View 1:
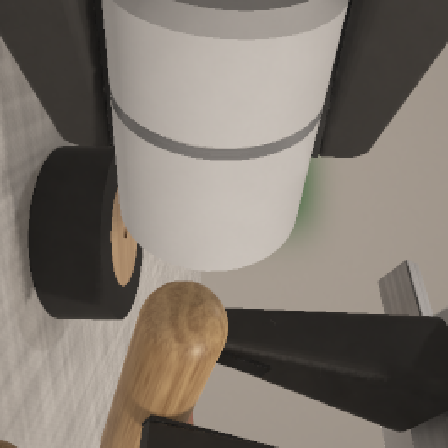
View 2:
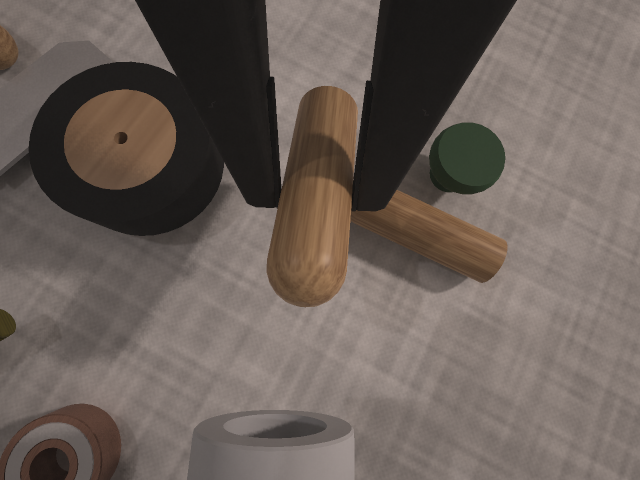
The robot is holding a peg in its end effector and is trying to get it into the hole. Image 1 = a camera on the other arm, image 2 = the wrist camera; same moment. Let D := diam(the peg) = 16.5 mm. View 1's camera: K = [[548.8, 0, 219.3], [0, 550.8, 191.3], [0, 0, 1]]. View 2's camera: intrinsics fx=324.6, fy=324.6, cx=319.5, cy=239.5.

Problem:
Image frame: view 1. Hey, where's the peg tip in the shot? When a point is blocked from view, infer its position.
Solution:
(193, 298)
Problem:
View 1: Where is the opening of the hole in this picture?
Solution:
(208, 201)
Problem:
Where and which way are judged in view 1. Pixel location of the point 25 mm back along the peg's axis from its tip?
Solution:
(163, 376)
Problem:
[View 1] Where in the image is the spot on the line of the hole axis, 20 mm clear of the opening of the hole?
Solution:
(202, 281)
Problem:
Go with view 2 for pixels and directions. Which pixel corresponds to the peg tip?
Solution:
(301, 304)
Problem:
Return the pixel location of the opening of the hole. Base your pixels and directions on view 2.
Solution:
(276, 424)
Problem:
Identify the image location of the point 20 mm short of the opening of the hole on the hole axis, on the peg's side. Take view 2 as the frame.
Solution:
(283, 305)
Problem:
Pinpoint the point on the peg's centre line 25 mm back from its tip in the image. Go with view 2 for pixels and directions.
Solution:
(315, 200)
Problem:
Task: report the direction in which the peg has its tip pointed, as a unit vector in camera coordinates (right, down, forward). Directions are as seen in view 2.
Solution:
[-0.10, 0.86, -0.50]
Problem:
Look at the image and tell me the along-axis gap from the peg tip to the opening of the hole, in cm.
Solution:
2.04 cm
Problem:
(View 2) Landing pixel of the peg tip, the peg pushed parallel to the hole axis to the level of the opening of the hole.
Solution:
(296, 422)
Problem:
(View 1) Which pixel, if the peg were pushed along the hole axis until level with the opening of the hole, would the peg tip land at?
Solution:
(198, 218)
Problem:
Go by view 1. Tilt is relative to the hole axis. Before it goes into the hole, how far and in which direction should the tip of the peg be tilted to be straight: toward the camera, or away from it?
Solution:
5.0° toward the camera
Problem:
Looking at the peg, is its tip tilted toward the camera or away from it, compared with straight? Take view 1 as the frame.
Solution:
away
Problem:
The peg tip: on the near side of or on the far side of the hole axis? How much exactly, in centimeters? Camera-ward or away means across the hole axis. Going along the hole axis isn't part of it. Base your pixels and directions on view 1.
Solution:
near side, 0.34 cm
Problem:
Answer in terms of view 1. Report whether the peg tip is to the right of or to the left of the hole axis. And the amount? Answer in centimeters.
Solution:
left, 0.14 cm
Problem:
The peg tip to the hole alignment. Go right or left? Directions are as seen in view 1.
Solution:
right
